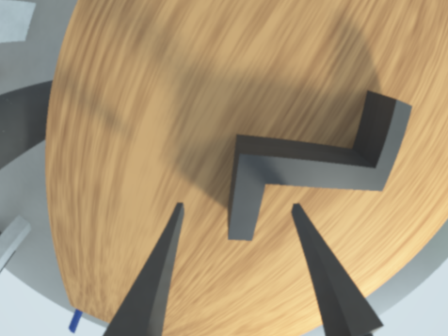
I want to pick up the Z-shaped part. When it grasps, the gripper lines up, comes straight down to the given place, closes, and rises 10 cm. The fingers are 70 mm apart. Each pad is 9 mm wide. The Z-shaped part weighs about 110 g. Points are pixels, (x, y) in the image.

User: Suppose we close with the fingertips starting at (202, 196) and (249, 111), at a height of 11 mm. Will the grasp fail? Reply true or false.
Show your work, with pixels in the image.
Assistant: Way in: clear.
The fingers overlap it by 23 mm from their tips.
They only catch its edge, so the first finger pushes it aside.
Answer: true
